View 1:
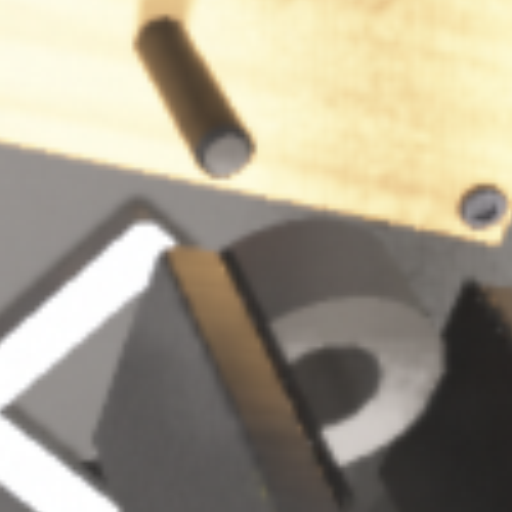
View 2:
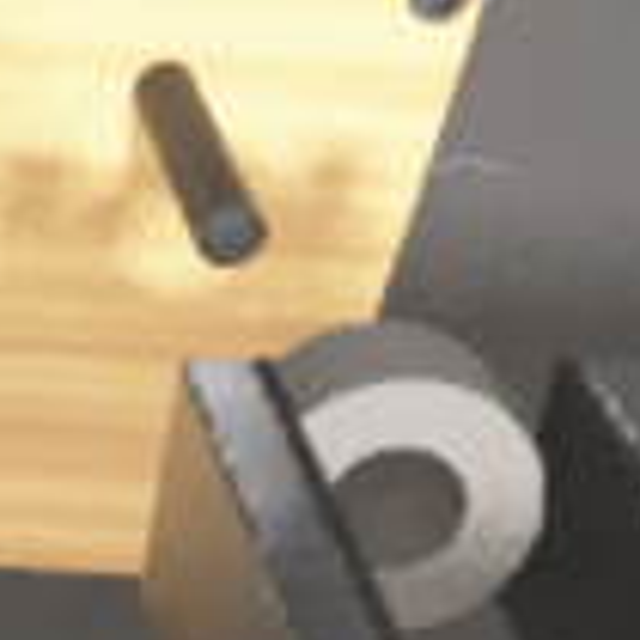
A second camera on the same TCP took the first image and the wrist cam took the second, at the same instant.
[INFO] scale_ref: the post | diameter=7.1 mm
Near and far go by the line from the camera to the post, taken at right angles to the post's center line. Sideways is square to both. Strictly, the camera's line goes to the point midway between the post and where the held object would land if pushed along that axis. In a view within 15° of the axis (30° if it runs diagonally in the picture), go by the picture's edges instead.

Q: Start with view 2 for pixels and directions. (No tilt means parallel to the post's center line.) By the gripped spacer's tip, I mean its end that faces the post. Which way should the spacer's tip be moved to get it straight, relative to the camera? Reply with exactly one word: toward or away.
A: toward

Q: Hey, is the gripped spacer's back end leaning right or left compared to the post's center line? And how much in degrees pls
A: left, 0.6°
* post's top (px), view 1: (227, 156)
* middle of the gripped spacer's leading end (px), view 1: (282, 306)
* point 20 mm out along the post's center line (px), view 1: (275, 239)
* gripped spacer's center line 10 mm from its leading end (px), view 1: (315, 372)
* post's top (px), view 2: (233, 242)
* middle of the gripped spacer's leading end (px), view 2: (365, 442)
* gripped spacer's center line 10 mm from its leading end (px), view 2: (389, 496)
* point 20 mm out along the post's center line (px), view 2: (283, 352)
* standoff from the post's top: 34.7 mm
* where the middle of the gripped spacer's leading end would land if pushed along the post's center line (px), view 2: (269, 240)
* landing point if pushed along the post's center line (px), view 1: (197, 153)

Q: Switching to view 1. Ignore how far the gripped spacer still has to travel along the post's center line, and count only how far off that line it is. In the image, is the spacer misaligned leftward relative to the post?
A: Yes

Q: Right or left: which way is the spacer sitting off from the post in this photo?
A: left
